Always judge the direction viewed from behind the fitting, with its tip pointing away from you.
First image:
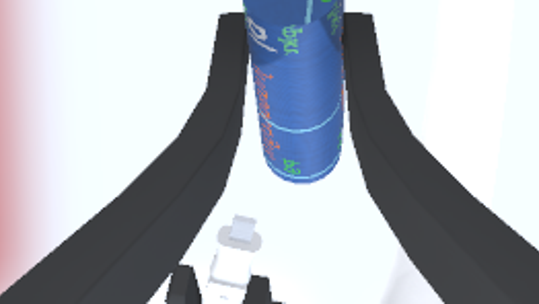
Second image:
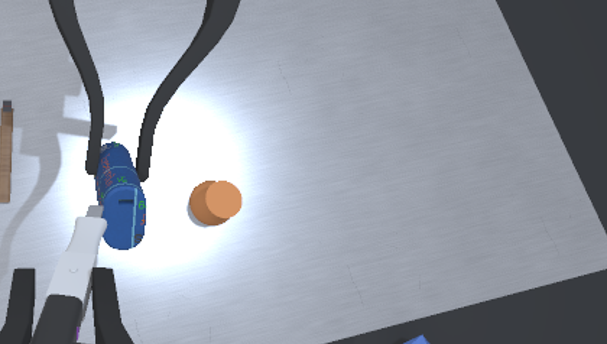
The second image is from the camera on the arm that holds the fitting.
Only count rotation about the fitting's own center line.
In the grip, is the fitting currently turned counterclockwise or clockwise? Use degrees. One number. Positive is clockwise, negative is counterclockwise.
0
